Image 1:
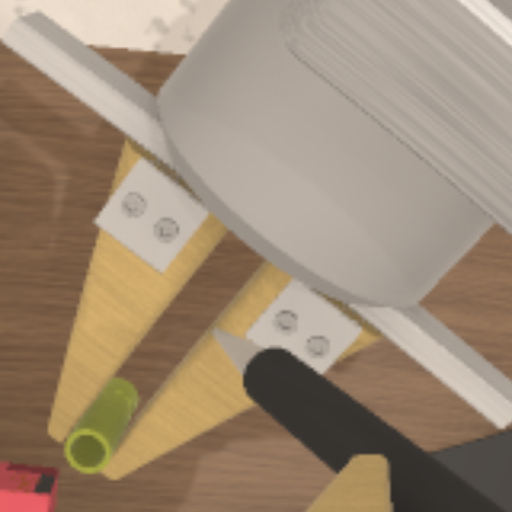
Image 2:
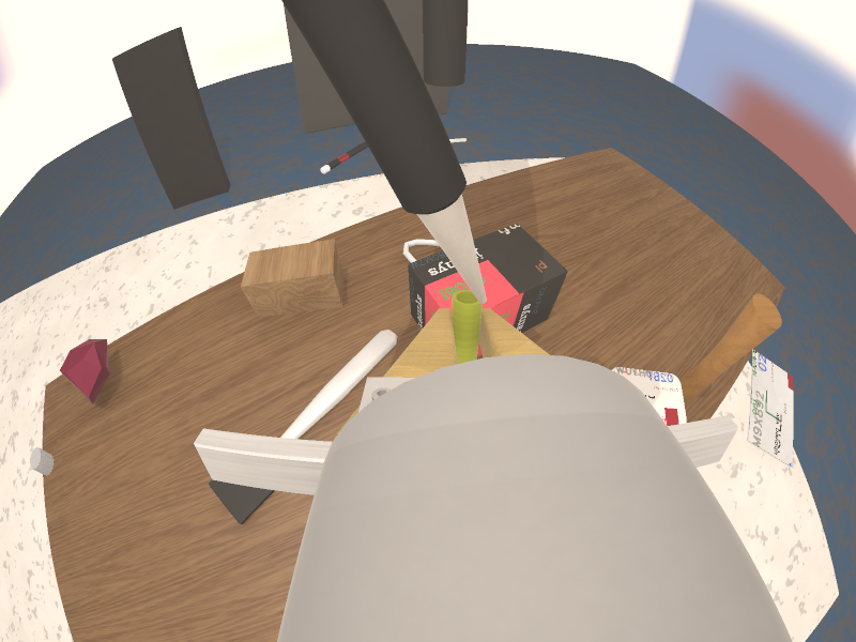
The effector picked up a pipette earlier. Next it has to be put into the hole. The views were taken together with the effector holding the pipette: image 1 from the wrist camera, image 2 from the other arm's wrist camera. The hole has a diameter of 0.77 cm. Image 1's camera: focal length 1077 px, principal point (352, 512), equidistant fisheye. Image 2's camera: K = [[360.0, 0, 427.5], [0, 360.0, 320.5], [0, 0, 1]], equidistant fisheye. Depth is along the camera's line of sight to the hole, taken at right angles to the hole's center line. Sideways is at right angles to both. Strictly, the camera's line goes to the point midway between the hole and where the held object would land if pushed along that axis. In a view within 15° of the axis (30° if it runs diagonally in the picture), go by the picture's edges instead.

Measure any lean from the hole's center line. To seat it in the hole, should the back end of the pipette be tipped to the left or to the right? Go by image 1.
left
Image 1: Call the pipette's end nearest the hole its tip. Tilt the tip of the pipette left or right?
Right
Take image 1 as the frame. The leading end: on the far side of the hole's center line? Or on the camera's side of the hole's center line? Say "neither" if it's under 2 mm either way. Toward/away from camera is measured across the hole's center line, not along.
camera's side
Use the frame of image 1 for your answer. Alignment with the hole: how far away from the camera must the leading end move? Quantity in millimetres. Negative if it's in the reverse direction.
46.0
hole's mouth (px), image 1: (87, 451)
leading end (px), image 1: (215, 332)
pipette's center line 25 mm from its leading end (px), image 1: (273, 377)
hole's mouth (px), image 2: (467, 297)
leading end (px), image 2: (482, 300)
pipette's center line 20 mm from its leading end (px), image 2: (444, 214)
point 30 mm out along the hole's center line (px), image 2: (472, 210)
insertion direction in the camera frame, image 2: [0.00, 0.83, 0.56]
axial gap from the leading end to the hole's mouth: 27.4 mm
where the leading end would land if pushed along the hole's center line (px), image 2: (471, 403)
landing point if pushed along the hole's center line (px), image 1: (232, 292)
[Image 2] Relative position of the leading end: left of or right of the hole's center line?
right
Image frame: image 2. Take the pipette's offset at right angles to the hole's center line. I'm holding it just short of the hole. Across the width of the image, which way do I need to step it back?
To the left.
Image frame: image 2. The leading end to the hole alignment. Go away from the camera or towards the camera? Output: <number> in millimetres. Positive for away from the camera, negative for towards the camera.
47.3
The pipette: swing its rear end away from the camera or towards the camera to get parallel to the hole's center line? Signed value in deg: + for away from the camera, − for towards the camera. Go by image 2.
20
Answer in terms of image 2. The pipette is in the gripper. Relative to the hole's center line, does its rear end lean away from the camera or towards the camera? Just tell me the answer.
towards
